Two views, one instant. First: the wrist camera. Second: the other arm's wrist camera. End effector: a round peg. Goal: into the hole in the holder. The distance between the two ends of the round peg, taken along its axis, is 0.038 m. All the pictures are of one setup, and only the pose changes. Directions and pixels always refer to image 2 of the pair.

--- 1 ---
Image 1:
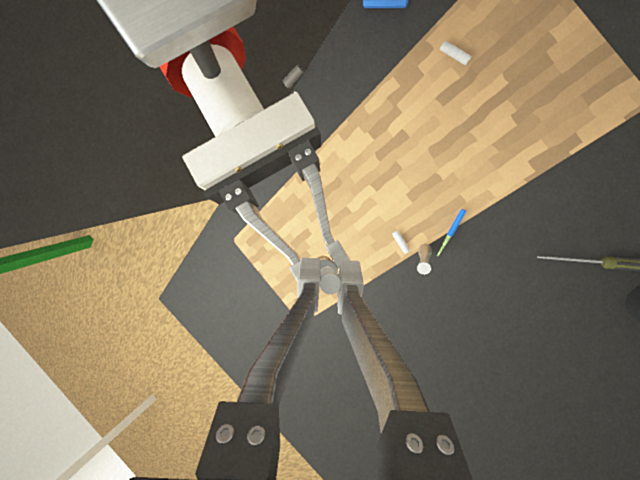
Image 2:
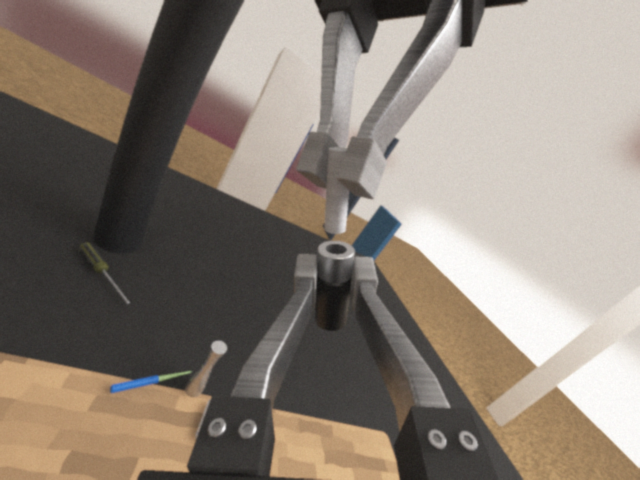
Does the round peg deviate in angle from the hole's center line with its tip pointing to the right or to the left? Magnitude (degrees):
0°
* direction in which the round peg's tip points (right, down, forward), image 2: [-0.04, 0.89, 0.46]

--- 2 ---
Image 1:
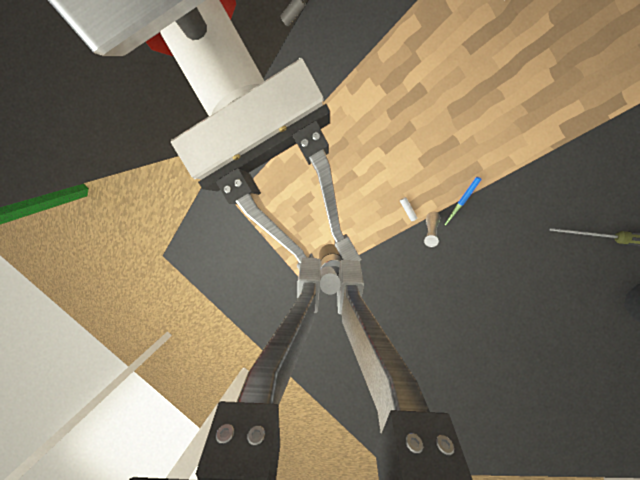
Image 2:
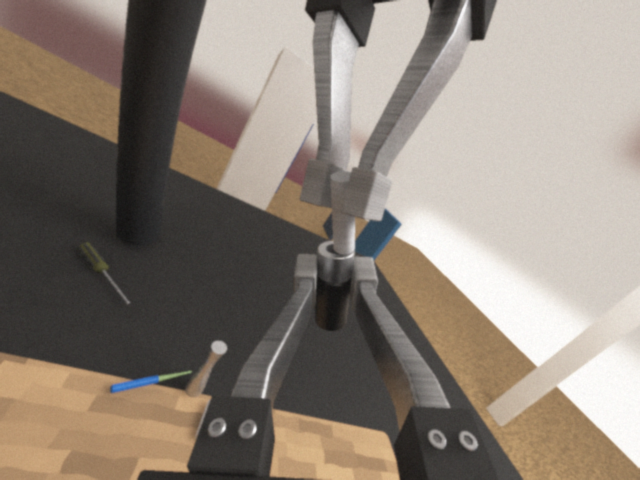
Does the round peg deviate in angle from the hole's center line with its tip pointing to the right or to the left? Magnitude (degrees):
right, 5°
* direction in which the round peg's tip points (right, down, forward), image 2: [0.07, 0.79, 0.61]

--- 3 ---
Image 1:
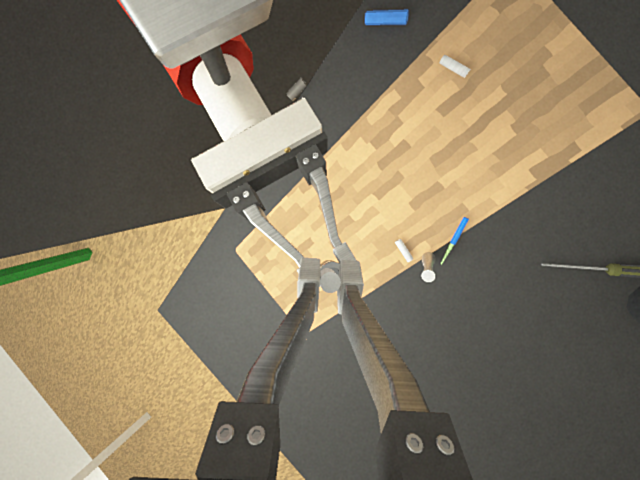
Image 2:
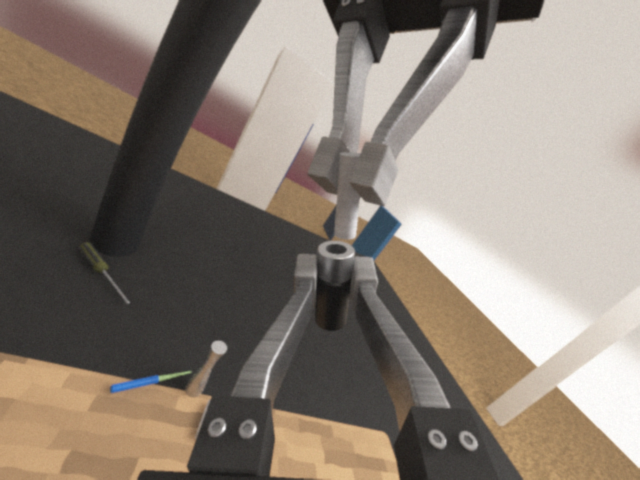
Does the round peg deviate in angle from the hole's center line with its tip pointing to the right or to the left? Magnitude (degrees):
0°
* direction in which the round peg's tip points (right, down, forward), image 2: [-0.04, 0.89, 0.46]

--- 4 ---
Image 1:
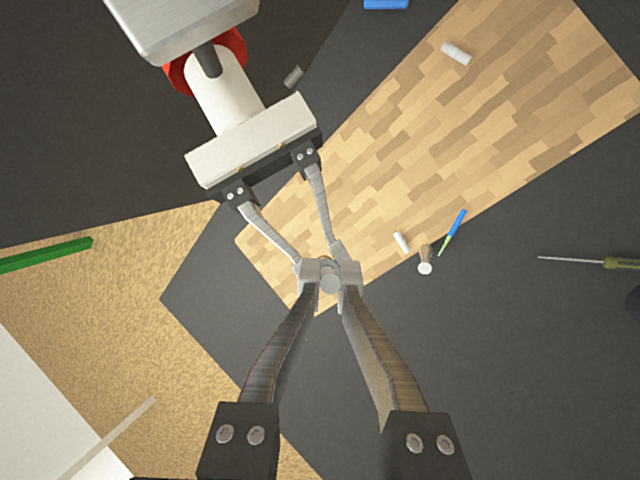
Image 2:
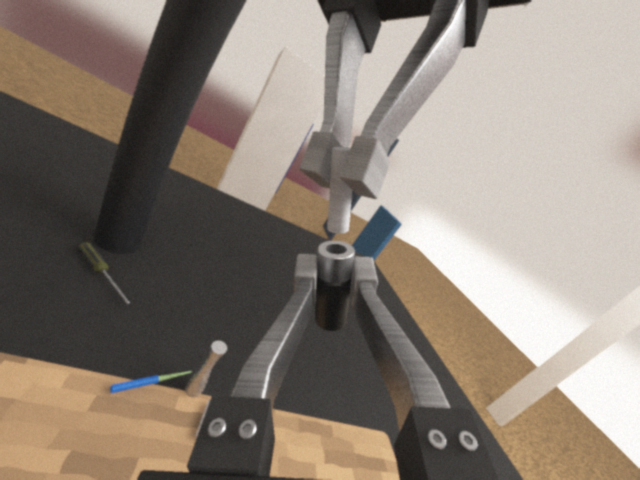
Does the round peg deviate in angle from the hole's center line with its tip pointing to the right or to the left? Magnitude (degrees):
0°
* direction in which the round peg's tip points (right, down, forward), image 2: [-0.04, 0.89, 0.46]
